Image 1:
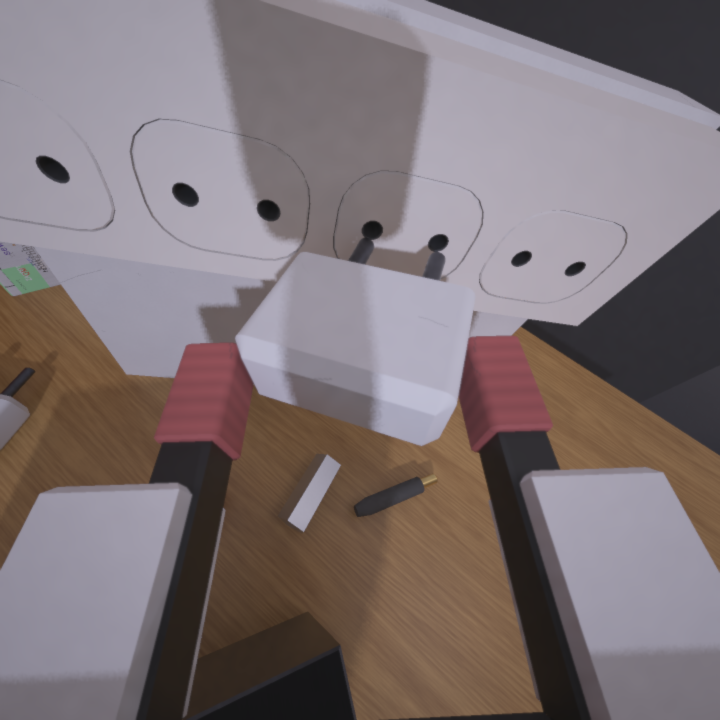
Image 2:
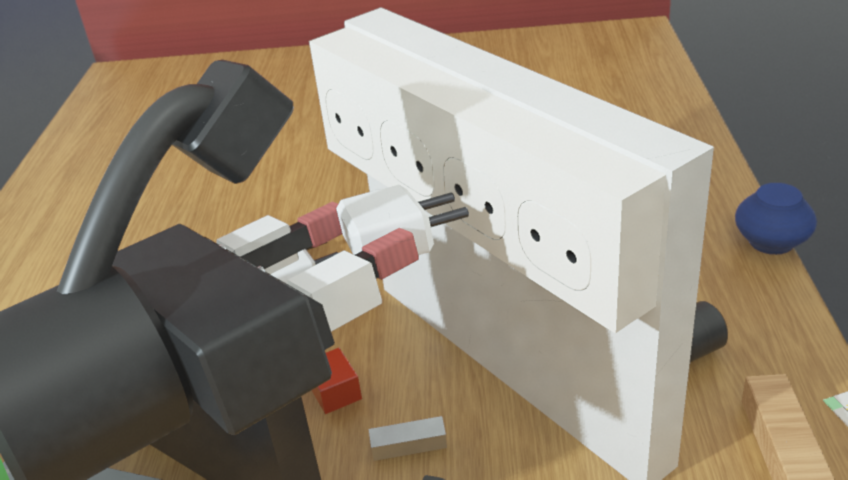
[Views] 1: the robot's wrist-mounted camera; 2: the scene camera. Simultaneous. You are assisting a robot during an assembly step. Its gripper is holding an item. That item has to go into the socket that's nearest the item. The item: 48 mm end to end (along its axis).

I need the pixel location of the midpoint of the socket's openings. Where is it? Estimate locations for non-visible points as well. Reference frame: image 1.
(406,236)
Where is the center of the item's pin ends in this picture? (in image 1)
(401,251)
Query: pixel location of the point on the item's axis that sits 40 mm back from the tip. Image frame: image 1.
(349,368)
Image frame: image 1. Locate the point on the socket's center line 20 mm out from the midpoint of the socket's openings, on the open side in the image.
(415,288)
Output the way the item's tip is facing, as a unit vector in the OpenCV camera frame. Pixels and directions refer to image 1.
[0.32, -0.76, 0.57]
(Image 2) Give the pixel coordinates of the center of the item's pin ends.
(460,204)
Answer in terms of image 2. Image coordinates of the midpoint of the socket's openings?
(473,198)
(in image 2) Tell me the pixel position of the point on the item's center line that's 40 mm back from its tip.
(366,230)
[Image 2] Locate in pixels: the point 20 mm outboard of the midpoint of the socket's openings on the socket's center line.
(435,218)
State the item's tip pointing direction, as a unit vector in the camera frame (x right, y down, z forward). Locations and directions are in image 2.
[0.95, -0.27, 0.17]
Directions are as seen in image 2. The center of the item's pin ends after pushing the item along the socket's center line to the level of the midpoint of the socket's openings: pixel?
(471,198)
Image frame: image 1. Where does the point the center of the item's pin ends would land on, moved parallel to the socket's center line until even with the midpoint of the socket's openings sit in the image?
(399,238)
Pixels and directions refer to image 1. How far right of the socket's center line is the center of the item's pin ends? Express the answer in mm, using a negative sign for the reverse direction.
-1.8
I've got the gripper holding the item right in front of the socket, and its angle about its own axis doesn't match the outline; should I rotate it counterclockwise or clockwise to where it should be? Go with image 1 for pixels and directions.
Rotate it 13° clockwise.
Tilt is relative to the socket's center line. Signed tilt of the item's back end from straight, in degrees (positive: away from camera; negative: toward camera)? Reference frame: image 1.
-8°
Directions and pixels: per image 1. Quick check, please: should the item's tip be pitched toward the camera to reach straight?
Yes
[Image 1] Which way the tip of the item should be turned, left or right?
It should be turned to the left.
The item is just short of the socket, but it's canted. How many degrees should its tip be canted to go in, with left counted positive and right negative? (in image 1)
+19°
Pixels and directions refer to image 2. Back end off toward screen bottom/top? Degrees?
Toward screen top, 11°
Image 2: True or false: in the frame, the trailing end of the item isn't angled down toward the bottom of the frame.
True
